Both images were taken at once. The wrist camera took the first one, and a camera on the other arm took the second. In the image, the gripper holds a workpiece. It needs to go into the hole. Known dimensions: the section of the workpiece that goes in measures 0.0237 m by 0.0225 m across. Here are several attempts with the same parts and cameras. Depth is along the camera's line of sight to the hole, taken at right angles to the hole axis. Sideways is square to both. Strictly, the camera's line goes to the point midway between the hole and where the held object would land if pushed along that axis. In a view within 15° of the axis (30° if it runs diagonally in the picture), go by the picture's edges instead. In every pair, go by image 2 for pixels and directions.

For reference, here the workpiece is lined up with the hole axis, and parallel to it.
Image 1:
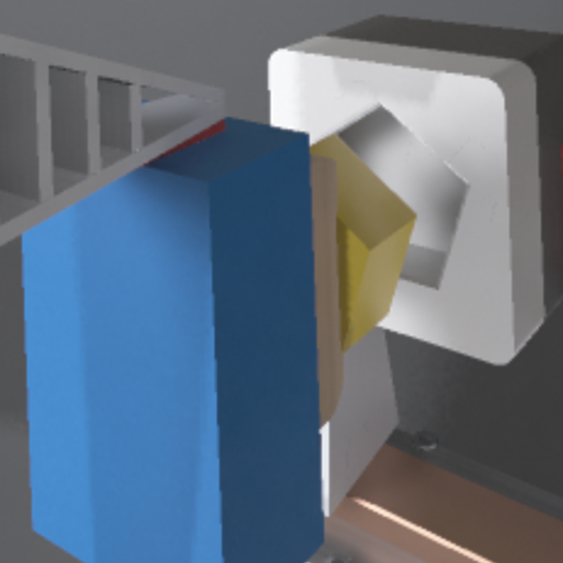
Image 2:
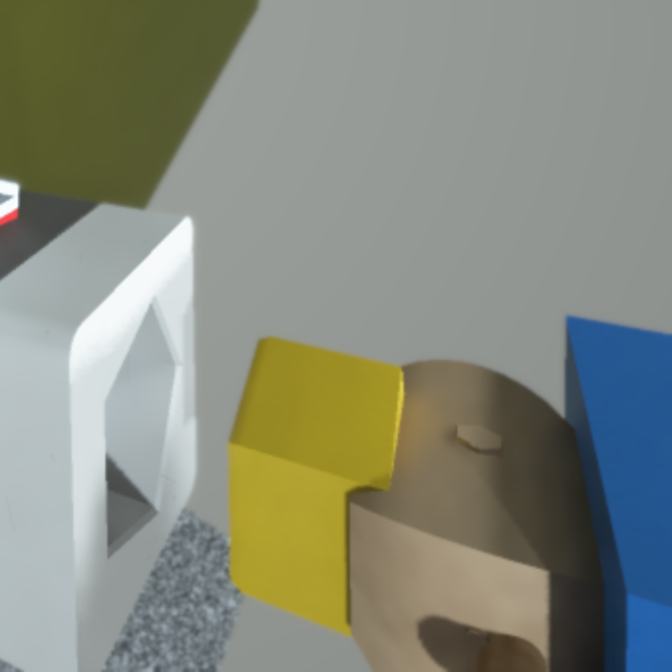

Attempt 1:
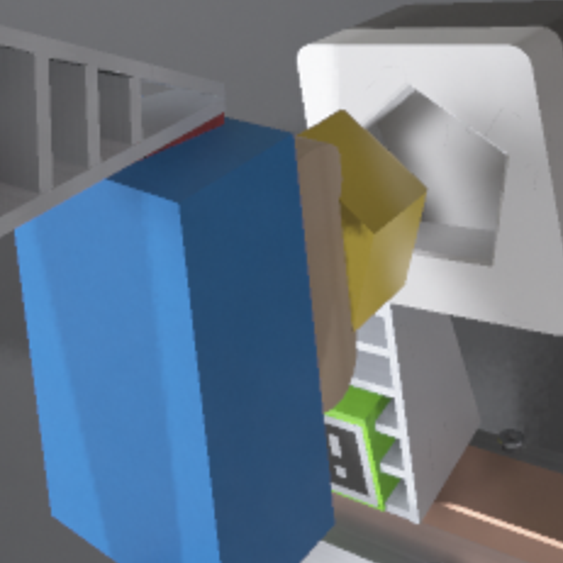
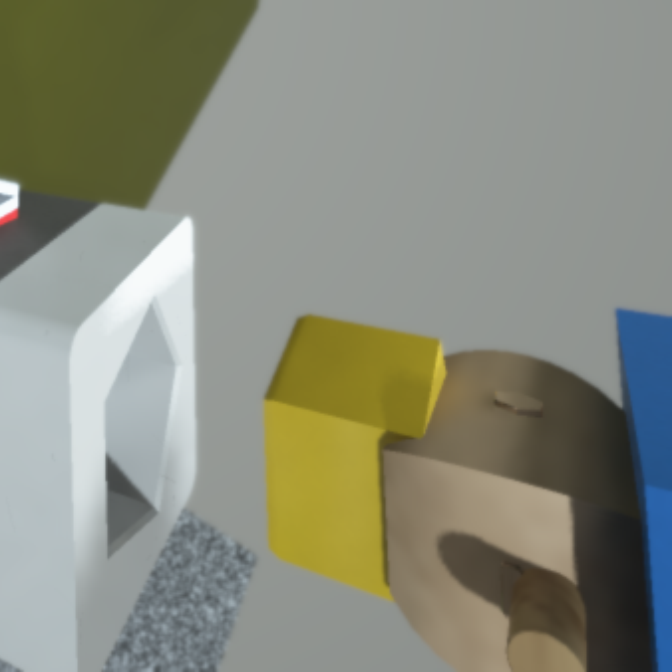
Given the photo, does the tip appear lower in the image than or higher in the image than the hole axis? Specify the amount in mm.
3.2 mm higher
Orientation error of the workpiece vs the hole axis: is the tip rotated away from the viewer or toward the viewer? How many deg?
5.1° away
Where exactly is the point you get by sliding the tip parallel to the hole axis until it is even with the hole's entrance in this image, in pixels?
[151, 394]

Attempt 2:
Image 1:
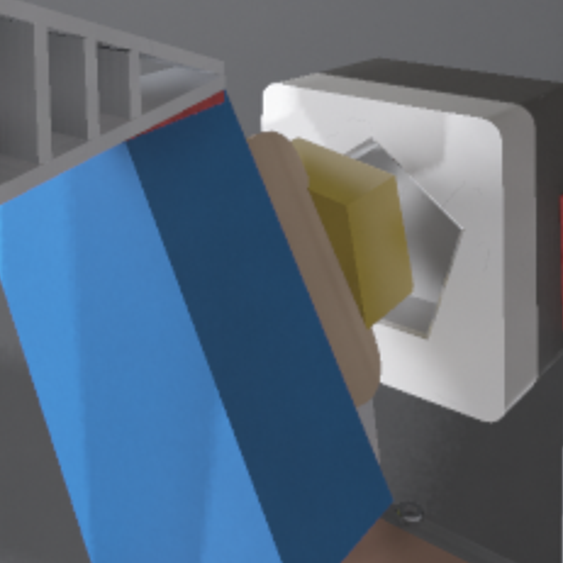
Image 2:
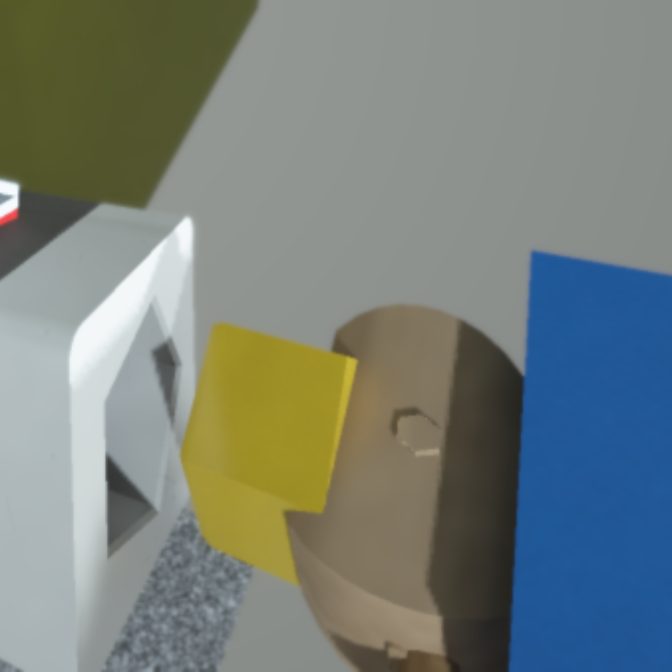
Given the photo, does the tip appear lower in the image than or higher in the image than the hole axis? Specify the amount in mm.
2.7 mm higher
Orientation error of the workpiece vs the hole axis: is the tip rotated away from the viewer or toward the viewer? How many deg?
3.4° away
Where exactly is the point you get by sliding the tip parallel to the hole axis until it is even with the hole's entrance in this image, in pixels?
[155, 399]

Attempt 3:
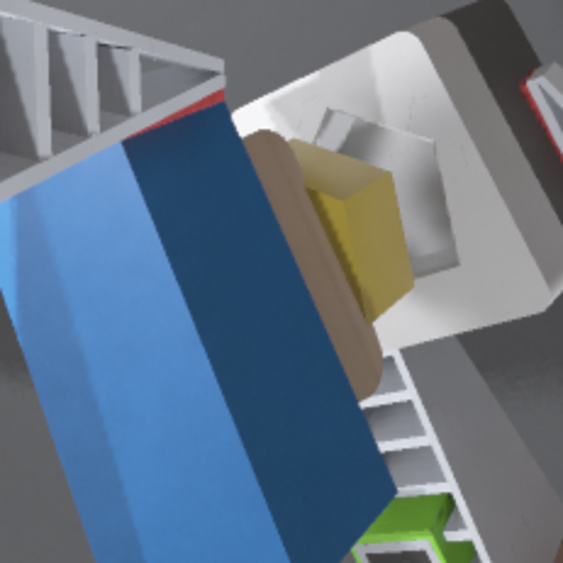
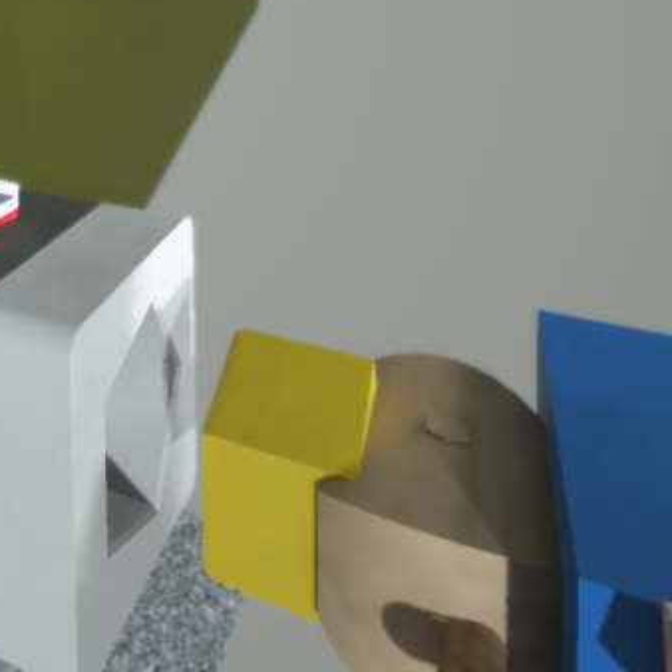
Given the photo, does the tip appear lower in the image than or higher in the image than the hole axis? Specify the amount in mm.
0.1 mm higher
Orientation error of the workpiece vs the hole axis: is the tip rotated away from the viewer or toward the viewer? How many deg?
0.2° toward
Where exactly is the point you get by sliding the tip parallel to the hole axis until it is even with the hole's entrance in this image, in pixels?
[144, 421]
